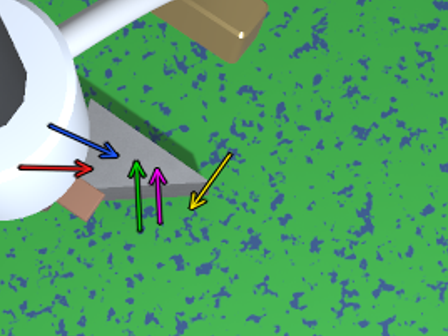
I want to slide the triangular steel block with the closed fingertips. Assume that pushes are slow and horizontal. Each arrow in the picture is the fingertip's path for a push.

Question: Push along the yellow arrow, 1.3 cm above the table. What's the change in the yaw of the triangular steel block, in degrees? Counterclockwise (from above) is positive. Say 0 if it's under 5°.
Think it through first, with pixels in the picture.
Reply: The push goes from [230, 154] to [191, 208].
In the picture, it goes mostly down.
The center of mass is at [122, 164].
The push's line passes right of the center of mass.
Pushing down, right of the center of mass, turns it clockwise.
Answer: -22
